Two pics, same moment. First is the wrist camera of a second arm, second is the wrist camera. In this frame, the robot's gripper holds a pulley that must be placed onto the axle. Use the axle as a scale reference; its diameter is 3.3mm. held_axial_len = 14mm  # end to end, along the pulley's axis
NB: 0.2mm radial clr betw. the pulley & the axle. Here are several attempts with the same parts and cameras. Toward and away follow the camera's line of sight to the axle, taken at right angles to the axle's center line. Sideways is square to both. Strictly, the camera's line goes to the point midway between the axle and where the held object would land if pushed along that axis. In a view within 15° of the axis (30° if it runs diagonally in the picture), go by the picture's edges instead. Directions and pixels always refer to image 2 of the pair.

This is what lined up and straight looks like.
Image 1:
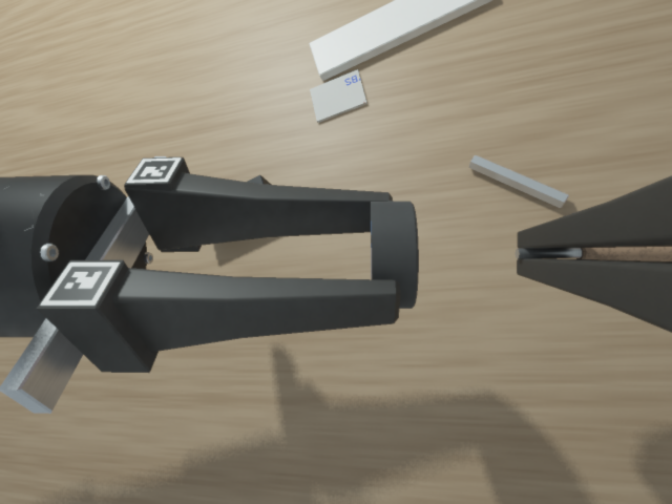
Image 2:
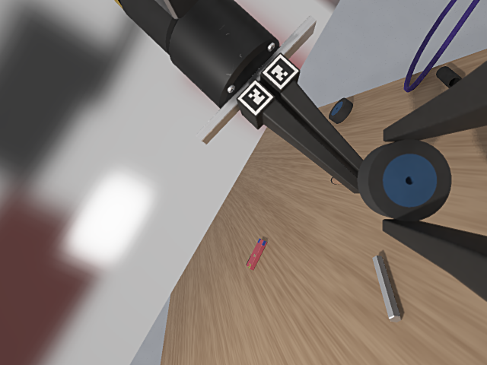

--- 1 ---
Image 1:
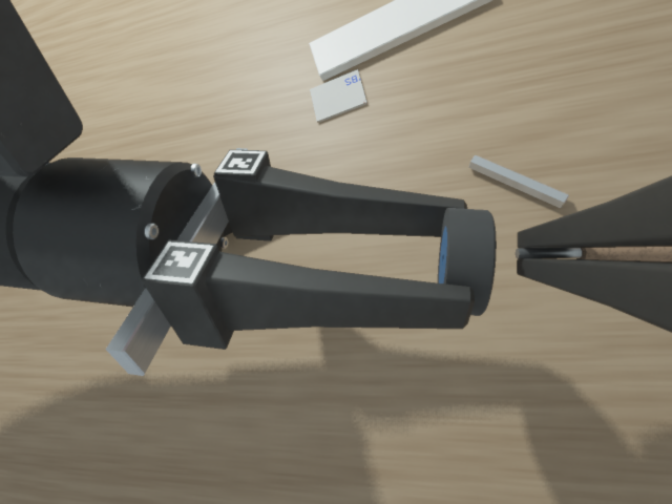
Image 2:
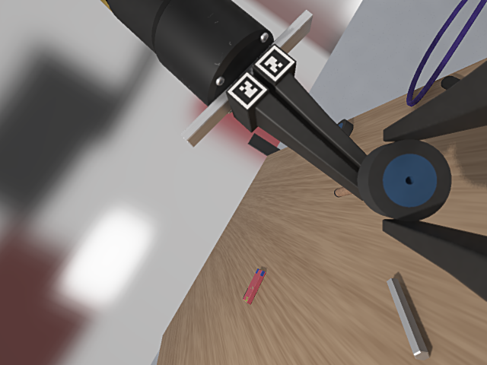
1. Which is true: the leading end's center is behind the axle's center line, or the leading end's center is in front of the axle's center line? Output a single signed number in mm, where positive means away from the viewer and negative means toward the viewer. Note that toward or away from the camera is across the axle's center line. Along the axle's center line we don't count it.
4.5
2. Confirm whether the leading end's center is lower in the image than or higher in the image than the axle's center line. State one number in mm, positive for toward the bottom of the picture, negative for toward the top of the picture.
1.5
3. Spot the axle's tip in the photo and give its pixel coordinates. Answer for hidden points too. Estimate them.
[375, 182]
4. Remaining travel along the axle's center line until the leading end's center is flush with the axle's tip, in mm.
9.4 mm

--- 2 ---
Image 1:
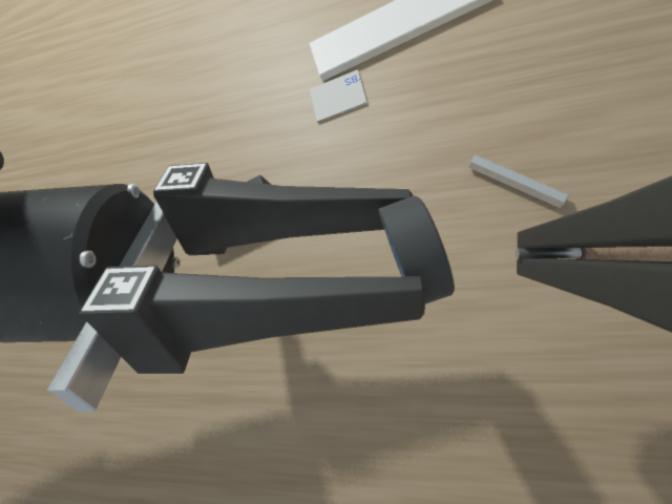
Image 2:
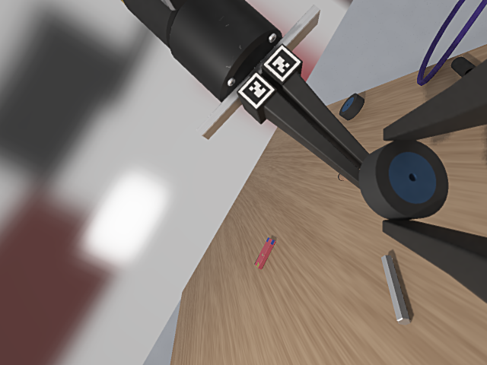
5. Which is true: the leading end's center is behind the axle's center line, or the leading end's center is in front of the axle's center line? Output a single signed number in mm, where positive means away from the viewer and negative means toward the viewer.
-0.3
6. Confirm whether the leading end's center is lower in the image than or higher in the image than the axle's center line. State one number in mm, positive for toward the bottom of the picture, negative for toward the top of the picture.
4.5
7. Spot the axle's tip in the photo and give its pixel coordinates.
[372, 175]
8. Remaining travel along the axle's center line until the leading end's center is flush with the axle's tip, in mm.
26.0 mm

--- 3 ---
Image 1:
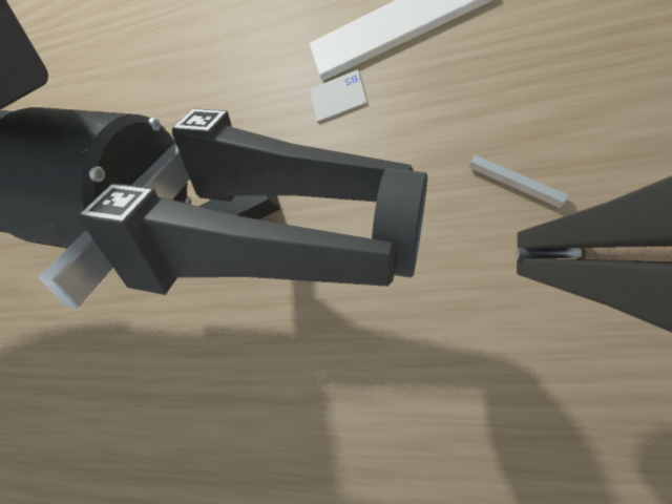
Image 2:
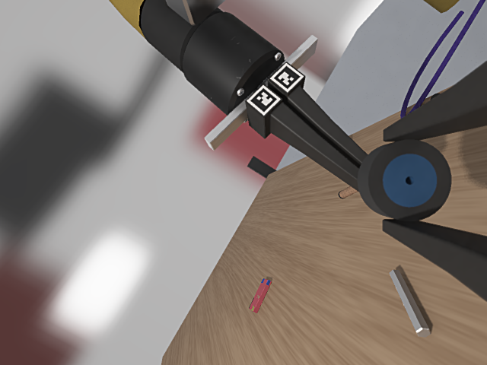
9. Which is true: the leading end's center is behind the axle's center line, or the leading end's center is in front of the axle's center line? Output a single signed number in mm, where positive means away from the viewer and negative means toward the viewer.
-8.3
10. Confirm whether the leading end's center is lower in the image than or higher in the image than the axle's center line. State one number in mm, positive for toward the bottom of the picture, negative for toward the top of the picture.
5.3
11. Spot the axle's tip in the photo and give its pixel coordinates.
[376, 177]
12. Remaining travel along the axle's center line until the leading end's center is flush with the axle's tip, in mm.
30.6 mm

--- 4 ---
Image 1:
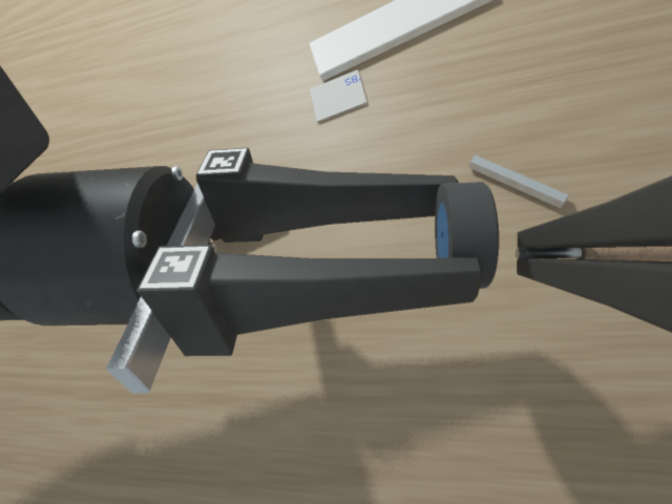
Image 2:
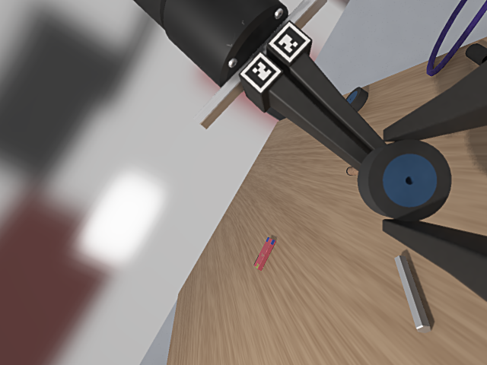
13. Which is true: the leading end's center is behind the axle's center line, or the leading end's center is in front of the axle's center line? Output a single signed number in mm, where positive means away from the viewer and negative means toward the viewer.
-2.4
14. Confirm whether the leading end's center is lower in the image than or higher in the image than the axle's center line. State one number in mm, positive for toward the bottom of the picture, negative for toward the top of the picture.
6.7
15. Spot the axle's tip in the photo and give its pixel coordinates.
[389, 167]
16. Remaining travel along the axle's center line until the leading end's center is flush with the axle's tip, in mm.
9.6 mm

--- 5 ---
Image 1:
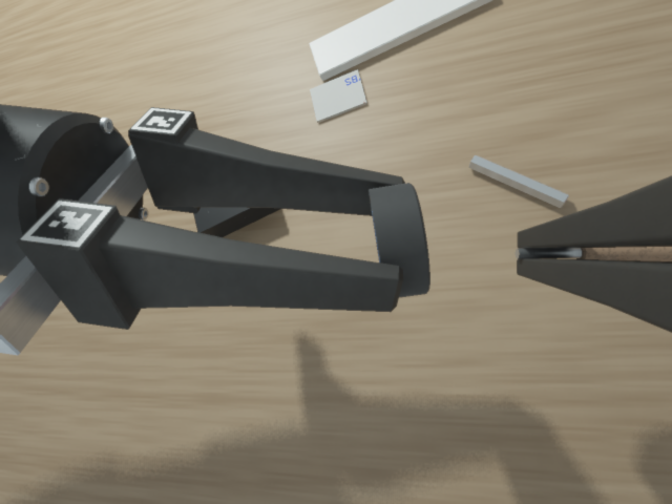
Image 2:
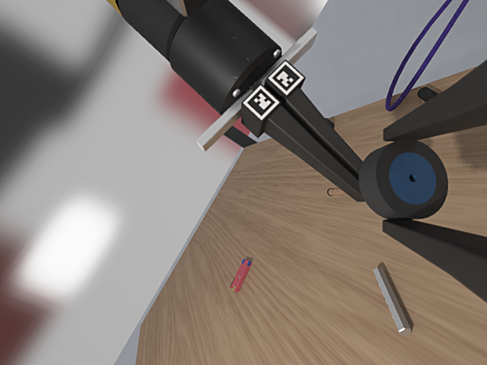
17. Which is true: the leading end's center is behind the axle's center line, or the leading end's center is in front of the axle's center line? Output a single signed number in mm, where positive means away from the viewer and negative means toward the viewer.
-7.5
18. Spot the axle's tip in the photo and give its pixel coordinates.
[371, 187]
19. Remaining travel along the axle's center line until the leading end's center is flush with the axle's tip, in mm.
32.1 mm
